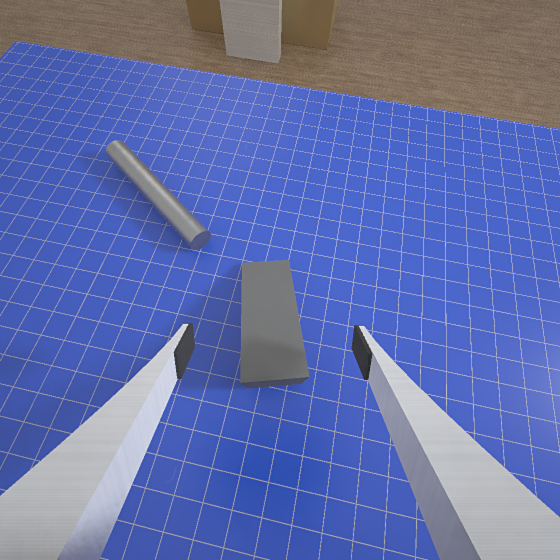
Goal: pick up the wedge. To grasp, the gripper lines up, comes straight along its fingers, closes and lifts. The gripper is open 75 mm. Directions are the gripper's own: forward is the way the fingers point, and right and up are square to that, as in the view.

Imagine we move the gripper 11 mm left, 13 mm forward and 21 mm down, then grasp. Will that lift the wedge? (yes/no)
yes

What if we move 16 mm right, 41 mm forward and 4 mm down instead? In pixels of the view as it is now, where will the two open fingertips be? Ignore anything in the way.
(238, 304) and (362, 305)

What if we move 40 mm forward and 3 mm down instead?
(211, 304) and (336, 305)
